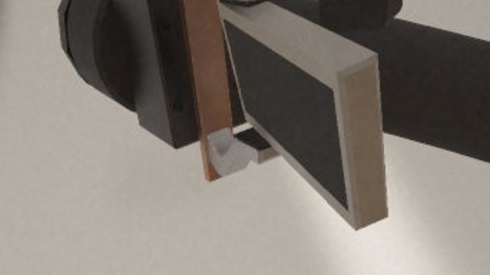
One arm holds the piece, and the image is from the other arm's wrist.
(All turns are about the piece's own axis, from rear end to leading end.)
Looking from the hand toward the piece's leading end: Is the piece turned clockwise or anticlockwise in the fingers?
Clockwise
